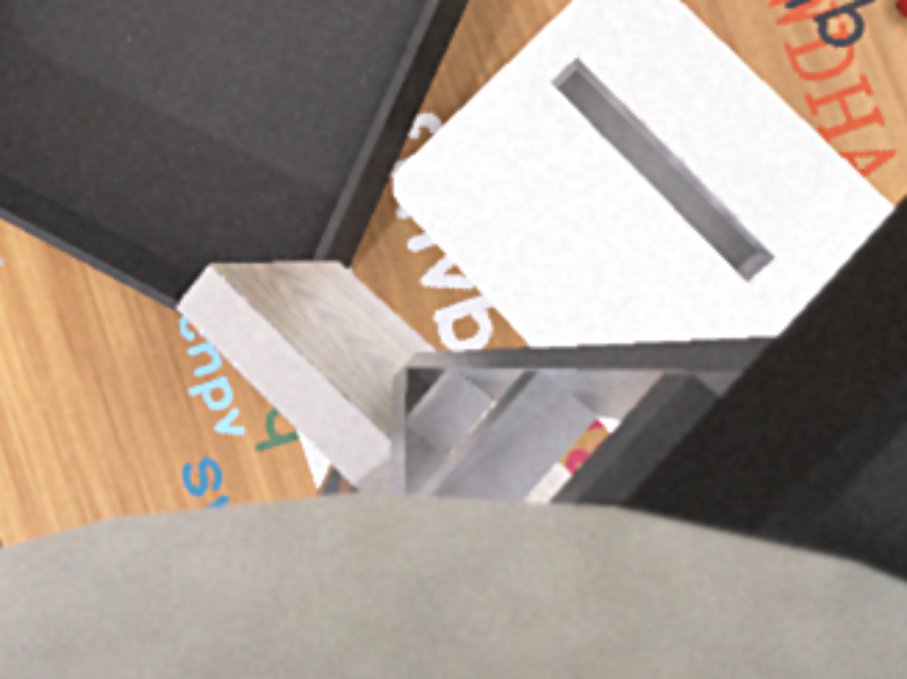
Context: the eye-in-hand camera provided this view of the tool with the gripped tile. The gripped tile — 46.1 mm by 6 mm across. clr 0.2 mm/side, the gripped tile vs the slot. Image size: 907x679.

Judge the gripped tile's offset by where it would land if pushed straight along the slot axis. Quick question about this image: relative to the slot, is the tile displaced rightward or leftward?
It's displaced leftward.
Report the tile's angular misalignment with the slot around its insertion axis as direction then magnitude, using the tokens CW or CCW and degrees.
CCW 7
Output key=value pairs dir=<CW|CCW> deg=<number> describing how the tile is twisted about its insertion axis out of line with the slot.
dir=CCW deg=7
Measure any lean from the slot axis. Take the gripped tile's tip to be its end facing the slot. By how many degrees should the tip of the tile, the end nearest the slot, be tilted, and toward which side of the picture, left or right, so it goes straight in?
4° to the left
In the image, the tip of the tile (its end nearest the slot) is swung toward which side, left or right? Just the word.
right
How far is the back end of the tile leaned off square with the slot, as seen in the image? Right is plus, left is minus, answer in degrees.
-4°
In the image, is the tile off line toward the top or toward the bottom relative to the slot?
Toward the bottom
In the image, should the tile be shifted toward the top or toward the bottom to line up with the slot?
Toward the top
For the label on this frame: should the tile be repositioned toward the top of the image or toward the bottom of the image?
Top
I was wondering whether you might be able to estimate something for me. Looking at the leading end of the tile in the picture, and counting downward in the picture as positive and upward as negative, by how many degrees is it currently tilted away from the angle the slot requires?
+4°
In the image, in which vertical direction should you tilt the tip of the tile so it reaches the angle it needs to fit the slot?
Up
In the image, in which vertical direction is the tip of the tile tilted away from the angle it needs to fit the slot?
Down
